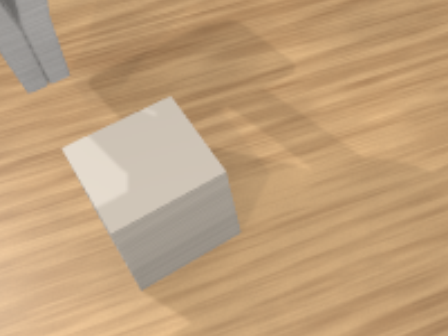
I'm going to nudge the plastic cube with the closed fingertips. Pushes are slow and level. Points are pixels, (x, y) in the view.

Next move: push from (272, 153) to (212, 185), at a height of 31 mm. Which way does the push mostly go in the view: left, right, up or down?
left

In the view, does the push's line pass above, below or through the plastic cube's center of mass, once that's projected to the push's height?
Below it

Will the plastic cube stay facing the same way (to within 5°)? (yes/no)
no
